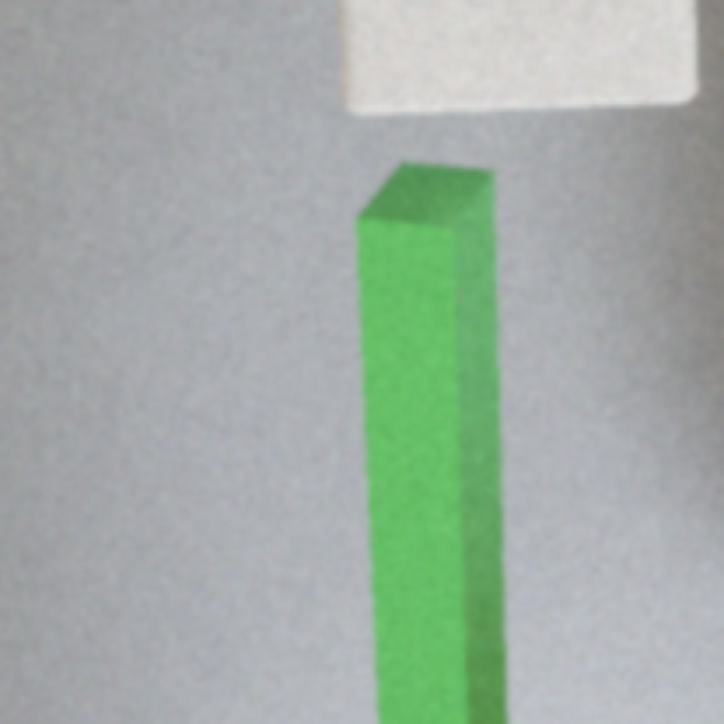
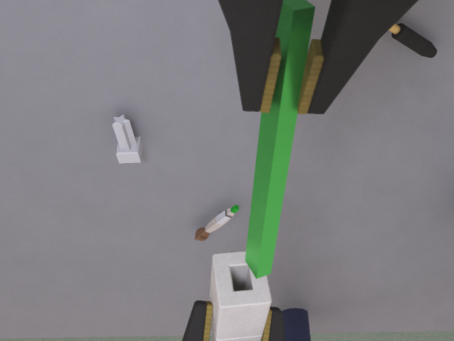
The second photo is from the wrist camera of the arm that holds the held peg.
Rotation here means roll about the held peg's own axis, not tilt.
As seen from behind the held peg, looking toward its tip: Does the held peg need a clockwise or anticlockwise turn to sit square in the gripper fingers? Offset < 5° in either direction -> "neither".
clockwise
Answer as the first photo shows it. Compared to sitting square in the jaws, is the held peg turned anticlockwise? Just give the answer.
no
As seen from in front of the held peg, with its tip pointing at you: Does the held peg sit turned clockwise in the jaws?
yes
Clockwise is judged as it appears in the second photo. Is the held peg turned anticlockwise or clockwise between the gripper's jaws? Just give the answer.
anticlockwise
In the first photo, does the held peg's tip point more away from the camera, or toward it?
toward
